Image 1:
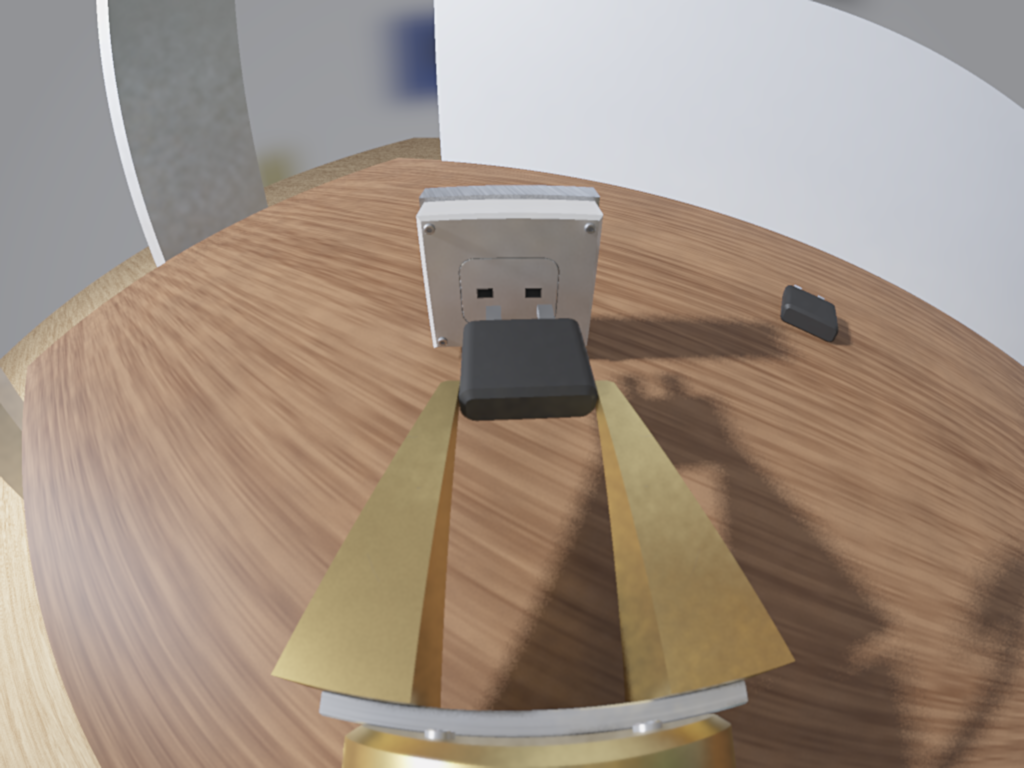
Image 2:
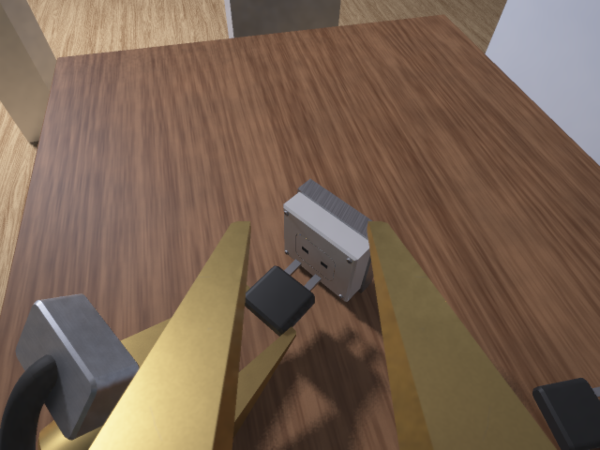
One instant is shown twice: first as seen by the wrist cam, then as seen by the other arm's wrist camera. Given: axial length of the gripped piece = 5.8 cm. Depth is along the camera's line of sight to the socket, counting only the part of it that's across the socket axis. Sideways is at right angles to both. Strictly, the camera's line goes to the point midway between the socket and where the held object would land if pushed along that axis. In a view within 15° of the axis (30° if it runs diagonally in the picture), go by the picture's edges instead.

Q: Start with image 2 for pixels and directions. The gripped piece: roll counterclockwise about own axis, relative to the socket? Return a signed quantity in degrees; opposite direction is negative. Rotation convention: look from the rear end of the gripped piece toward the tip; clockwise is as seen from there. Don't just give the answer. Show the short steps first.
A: Across its tip, its midline runs from (296, 259) to (321, 279)
Matched to the socket, that would run from (296, 259) to (321, 279)
So it's rolled about 0°
So: 0
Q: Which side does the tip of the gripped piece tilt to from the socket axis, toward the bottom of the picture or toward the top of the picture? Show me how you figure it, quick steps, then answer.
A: Tip at (308, 269)
50 mm back along its center line: (267, 310)
If it were straight, that would be at (266, 308)
The difference has a component of 2.8 px toward the bottom of the picture
At about 1.27 px/mm, that's 2.8 / 1.27 = 2.2 mm
Its rear end leans asin(2.2 / 50) = 3° that way, so its tip points toward the top of the picture
So: up
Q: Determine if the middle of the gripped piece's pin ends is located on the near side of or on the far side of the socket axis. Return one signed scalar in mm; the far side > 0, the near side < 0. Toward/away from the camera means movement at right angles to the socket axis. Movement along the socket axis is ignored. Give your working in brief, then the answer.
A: Image 2: tip at (308, 269), socket at (314, 257)
Image 1: tip at (518, 308), socket at (509, 293)
Let g be the gap along the axis, d the offset away from image 2's camera, and s the offset downward in image 2
s ≈ 4.1 mm
In image 2 it looks 10.5 mm out along the axis: 0.9 g + 0.43 d = 10.5
In image 1 it looks 6.6 mm out along the axis: 0.5 g + 0.8 d + 0.32 s = 6.6
Solving: g = 12.1 mm, d = -1.0 mm
So: -1.0
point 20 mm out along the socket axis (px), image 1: (509, 317)
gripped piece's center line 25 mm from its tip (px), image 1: (522, 344)
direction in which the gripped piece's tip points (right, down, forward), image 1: [-0.05, -0.70, 0.71]
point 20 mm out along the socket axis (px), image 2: (298, 271)
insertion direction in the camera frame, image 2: [0.69, -0.57, 0.45]
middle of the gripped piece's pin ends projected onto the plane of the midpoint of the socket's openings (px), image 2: (317, 260)
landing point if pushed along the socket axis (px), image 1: (518, 294)
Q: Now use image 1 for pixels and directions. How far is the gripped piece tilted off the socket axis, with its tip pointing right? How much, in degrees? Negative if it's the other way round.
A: -2
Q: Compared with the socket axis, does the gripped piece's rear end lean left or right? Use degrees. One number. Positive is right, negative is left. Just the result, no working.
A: 2
